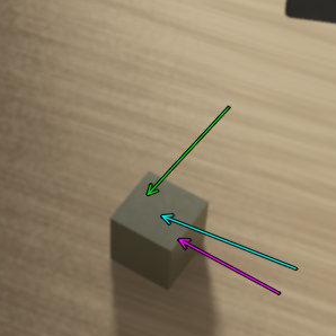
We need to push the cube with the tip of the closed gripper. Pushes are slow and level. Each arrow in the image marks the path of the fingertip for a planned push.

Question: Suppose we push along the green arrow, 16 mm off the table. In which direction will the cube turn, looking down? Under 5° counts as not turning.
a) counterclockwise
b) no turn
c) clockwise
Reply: a
